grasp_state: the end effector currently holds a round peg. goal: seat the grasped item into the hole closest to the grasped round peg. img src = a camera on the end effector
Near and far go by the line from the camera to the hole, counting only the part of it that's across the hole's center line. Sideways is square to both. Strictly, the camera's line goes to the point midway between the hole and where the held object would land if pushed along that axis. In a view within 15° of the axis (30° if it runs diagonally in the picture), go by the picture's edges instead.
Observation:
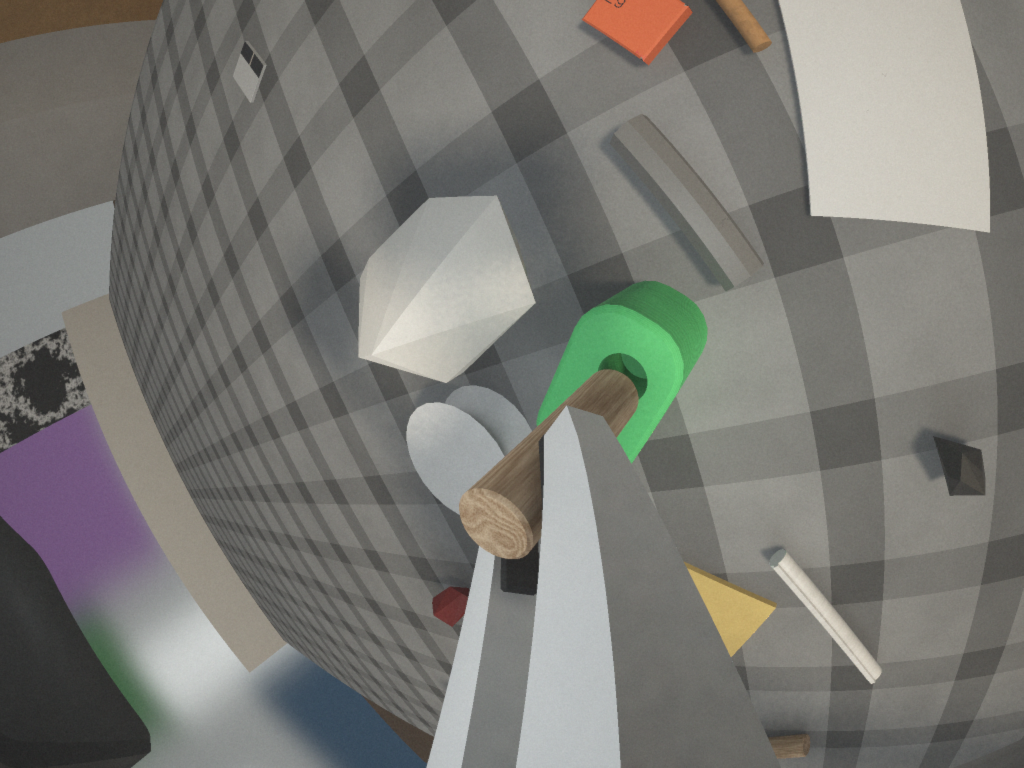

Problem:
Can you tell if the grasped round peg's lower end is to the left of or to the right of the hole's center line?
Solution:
Right

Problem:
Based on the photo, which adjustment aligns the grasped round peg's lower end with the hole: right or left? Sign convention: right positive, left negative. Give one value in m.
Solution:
-0.0009

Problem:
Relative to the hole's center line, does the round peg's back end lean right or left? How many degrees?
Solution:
1° right

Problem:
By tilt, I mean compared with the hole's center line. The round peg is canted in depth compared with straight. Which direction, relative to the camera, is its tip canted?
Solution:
Away from the camera

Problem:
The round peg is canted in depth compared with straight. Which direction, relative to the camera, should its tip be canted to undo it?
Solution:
Toward the camera

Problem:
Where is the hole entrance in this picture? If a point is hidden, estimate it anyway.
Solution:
[622, 378]

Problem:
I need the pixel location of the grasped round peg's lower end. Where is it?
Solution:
[612, 395]

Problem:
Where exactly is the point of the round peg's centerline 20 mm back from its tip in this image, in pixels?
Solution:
[573, 439]

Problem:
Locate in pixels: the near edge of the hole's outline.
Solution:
[638, 361]

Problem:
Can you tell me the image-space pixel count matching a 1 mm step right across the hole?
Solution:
4.4

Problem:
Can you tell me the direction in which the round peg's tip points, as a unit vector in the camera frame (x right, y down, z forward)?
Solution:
[0.53, -0.38, 0.76]

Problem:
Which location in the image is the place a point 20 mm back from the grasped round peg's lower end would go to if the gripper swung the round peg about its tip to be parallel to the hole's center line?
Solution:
[569, 439]

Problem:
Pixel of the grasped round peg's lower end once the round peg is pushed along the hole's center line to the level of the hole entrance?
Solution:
[626, 380]
